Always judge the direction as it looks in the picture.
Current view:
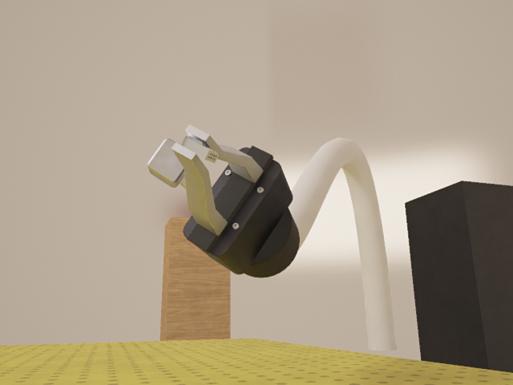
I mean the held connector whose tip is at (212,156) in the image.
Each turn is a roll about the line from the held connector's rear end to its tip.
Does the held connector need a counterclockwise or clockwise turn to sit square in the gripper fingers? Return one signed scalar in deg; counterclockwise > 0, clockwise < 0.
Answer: -18.5
